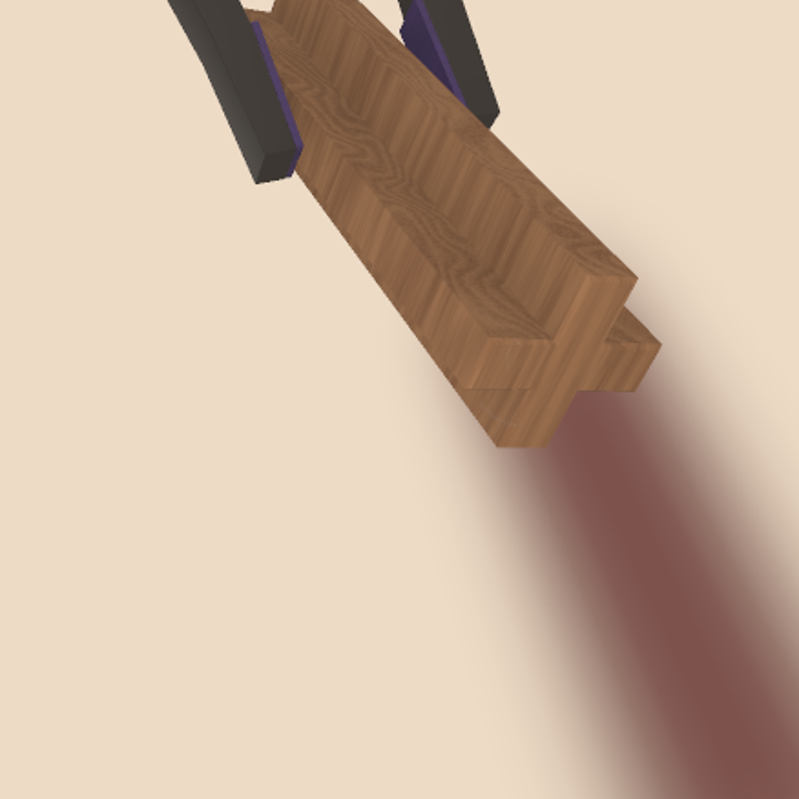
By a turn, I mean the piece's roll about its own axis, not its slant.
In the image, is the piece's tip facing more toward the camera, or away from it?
toward
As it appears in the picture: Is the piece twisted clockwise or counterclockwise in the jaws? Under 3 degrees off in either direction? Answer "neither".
clockwise
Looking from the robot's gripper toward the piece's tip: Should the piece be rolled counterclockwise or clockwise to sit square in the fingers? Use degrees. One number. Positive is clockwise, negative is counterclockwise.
+17.2
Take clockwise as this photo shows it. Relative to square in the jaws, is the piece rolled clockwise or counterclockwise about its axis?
clockwise
